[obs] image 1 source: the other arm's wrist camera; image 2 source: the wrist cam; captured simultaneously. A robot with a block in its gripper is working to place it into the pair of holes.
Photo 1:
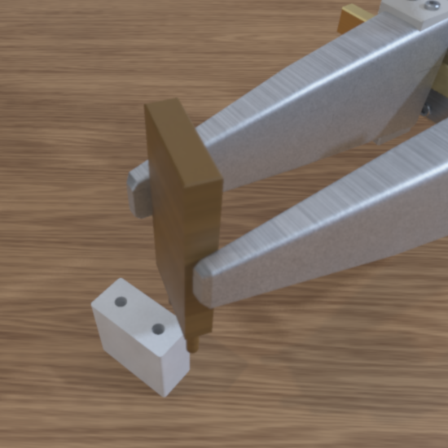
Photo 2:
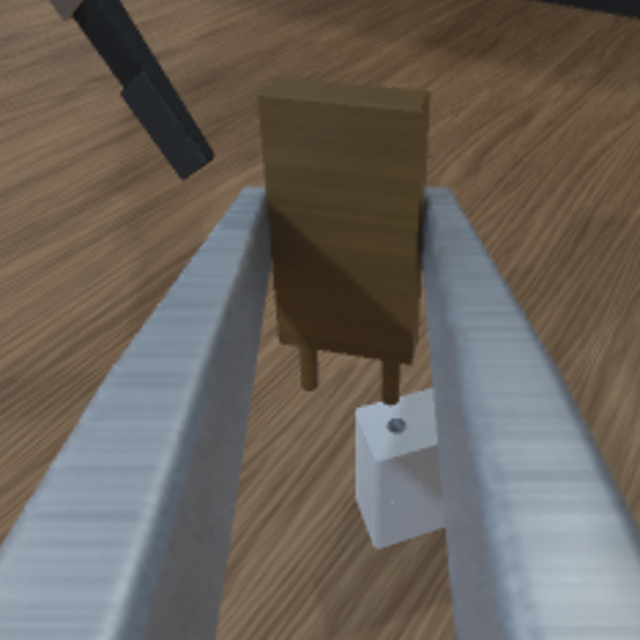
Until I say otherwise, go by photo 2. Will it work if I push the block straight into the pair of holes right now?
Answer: No. Twist the block 32.2° counterclockwise, as seen from its top. Shift the block 19.9 mm right and 8.1 mm away from the camera. Then slide it straight in.
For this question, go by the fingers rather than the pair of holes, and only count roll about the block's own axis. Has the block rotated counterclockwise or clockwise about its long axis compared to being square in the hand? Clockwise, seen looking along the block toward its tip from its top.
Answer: clockwise
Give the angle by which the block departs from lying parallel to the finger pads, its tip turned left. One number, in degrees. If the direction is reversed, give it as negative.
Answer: -0.1
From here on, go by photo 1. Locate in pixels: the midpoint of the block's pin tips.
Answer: (183, 324)
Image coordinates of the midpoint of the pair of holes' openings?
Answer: (139, 315)
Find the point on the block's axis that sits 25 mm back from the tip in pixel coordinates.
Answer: (182, 279)
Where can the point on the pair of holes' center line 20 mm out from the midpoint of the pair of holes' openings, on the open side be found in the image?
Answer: (134, 283)
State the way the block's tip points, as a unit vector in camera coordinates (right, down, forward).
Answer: [0.02, 0.62, 0.79]
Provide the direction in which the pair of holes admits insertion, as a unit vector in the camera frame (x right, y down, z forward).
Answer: [0.02, 0.62, 0.79]
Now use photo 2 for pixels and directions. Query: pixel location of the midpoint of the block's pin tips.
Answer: (349, 393)
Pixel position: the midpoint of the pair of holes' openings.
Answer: (432, 415)
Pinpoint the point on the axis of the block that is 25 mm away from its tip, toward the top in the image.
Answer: (348, 310)
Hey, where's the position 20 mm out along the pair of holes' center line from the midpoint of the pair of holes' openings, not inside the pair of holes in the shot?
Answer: (436, 357)
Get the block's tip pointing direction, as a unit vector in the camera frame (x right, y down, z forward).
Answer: [0.00, 0.85, 0.52]
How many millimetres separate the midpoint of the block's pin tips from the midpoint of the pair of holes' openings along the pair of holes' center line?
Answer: 15.5 mm
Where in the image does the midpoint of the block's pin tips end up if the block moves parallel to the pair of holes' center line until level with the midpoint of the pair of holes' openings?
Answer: (350, 438)
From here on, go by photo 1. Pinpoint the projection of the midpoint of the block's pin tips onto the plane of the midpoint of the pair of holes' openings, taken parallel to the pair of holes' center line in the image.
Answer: (183, 347)
